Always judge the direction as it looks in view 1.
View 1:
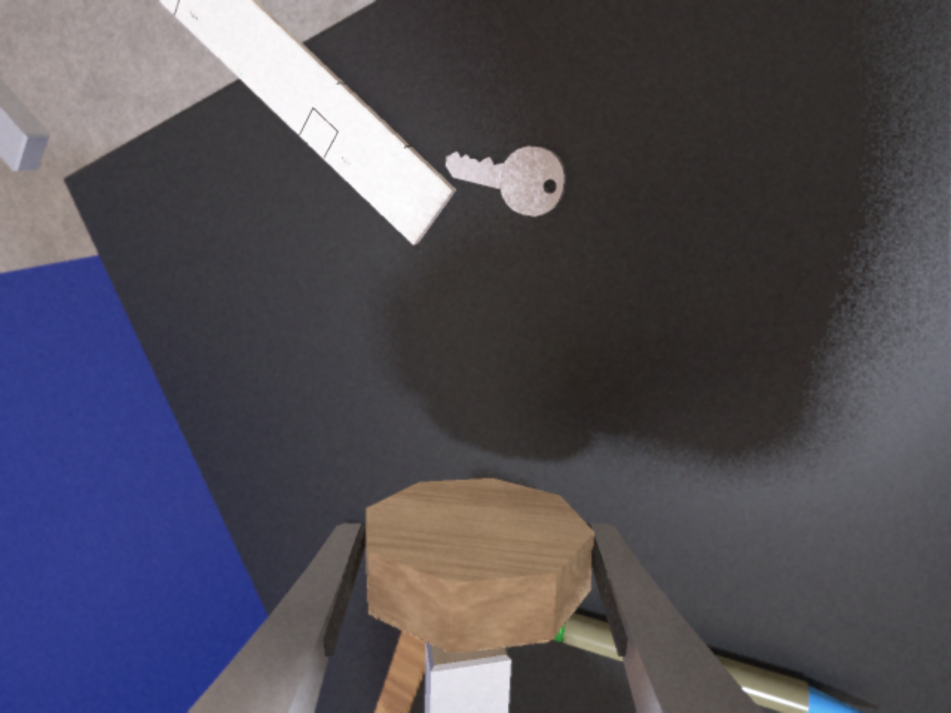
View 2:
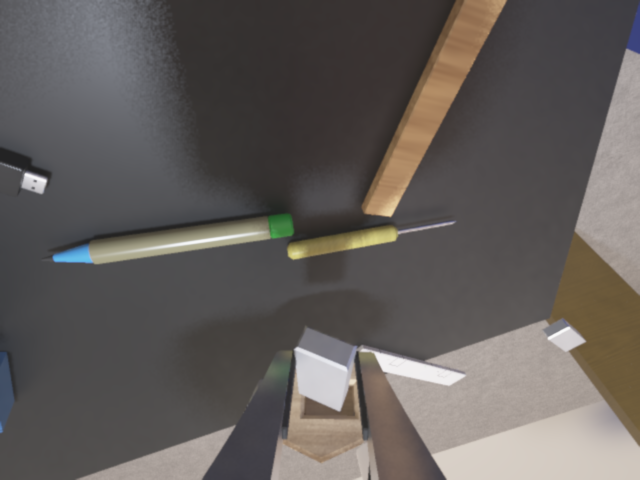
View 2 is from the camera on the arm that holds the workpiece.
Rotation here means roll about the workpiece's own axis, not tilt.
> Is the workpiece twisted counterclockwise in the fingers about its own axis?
yes
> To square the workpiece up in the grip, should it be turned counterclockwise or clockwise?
clockwise
